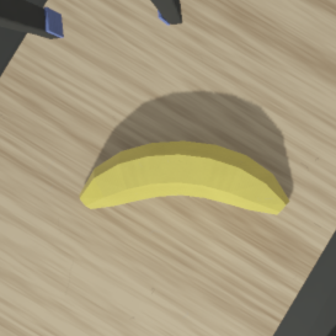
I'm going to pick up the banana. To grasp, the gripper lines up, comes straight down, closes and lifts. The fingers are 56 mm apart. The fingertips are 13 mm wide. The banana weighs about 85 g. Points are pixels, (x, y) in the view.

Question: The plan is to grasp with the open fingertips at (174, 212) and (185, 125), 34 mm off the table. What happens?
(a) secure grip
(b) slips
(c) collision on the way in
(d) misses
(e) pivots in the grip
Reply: d
